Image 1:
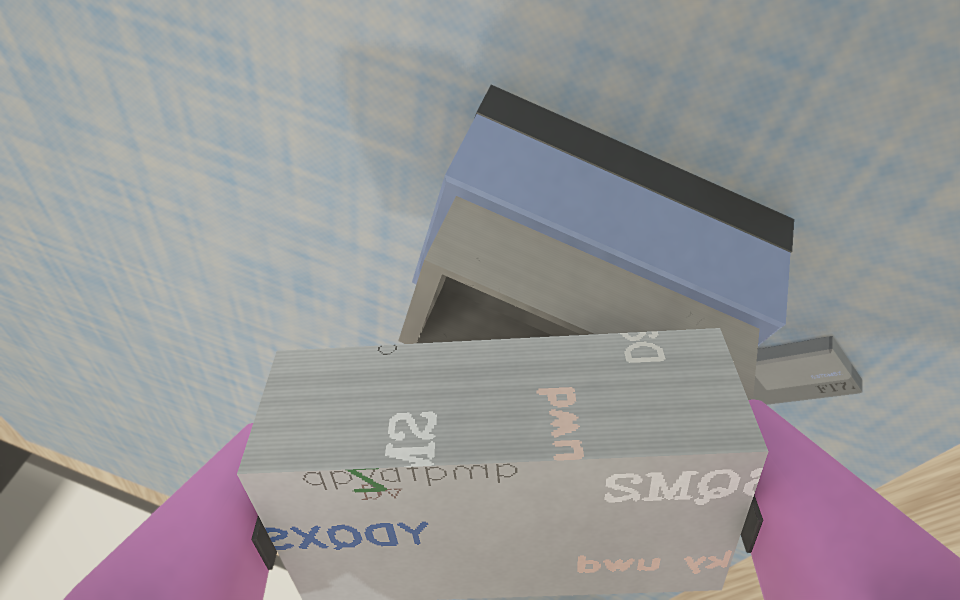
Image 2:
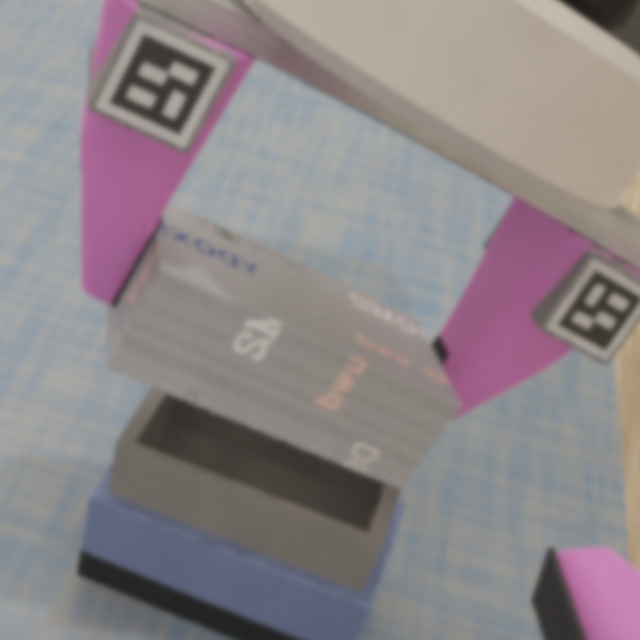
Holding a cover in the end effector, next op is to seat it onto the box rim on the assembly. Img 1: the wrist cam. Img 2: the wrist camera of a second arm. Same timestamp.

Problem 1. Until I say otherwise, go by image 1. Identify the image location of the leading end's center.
(501, 414)
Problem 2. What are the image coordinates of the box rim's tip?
(559, 369)
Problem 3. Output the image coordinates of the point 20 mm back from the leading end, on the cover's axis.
(504, 536)
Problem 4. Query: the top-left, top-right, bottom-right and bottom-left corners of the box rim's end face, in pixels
(424, 259), (752, 402), (670, 458), (398, 341)
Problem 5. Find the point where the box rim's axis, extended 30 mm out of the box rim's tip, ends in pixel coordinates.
(506, 547)
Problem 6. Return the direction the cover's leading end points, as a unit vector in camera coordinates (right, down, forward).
[0.00, -0.65, 0.76]
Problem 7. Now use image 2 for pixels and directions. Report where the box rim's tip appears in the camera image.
(268, 449)
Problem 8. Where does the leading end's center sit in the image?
(250, 384)
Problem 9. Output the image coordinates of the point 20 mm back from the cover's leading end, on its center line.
(304, 298)
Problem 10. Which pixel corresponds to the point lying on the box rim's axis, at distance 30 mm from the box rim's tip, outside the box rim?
(304, 328)
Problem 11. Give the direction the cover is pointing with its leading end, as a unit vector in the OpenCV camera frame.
[-0.42, 0.76, 0.49]
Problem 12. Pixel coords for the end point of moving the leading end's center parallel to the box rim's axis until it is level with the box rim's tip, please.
(237, 432)
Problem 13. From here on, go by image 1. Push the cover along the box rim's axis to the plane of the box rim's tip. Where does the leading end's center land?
(523, 348)
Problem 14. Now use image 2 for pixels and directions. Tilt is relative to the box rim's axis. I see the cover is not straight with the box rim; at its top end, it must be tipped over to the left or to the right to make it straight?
It must be tipped to the left.
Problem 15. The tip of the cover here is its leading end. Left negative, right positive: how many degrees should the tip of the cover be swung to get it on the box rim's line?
16°
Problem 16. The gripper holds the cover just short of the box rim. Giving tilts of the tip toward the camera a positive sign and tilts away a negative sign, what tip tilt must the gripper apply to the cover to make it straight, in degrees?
-15°
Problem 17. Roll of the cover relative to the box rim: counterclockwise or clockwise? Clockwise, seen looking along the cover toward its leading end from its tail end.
Counterclockwise
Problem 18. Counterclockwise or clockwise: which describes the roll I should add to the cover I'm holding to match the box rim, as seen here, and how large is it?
Clockwise, 21°.
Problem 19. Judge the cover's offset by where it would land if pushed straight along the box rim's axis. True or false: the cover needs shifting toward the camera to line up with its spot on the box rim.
True
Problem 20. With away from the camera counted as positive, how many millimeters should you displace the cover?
-2.4 mm
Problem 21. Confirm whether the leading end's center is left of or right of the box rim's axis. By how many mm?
Left, 6.6 mm
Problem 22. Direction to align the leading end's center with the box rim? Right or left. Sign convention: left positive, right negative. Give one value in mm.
-6.6
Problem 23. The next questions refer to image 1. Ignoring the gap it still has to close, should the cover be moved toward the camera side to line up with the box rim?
No
